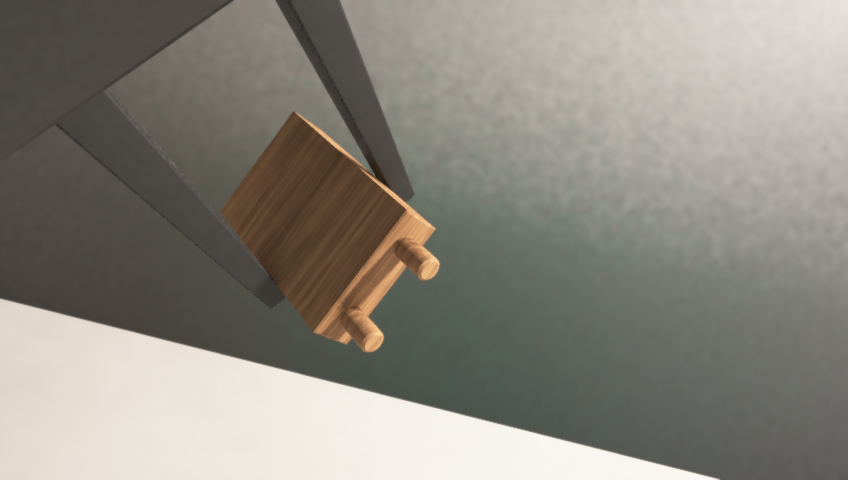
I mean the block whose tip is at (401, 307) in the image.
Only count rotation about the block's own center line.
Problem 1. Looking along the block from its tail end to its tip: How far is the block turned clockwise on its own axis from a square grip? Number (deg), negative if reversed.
20
